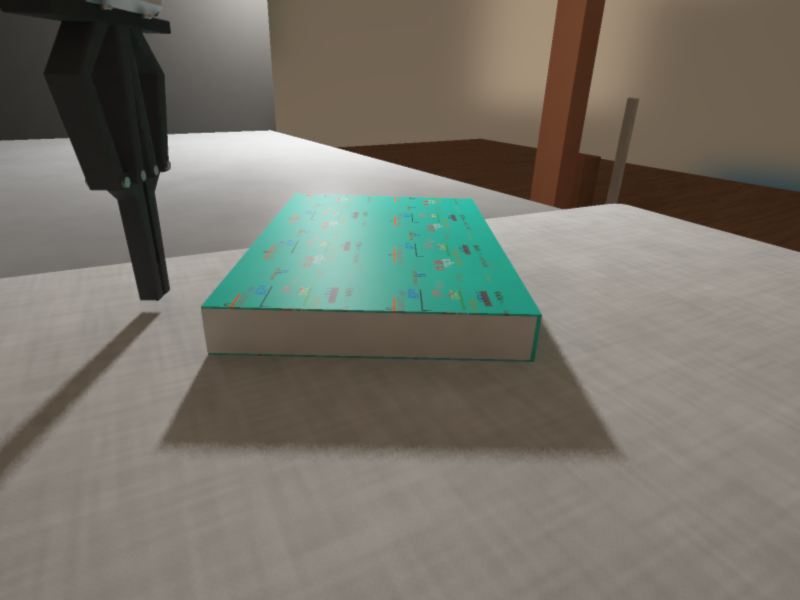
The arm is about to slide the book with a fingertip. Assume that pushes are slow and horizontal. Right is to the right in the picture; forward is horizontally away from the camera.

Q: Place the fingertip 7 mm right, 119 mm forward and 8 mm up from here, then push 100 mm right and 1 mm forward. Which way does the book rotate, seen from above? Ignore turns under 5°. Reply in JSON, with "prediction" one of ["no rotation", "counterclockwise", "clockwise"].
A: {"prediction": "clockwise"}
